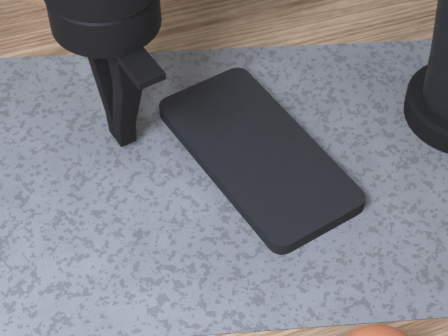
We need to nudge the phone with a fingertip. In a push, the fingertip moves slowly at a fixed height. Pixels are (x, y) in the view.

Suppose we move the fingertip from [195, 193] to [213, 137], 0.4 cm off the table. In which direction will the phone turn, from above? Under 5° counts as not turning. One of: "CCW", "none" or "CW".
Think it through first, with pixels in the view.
In the view, it goes mostly up.
The center of mass is at [257, 153].
The push's line passes left of the center of mass.
Pushing up, left of the center of mass, turns it clockwise.
Answer: CW
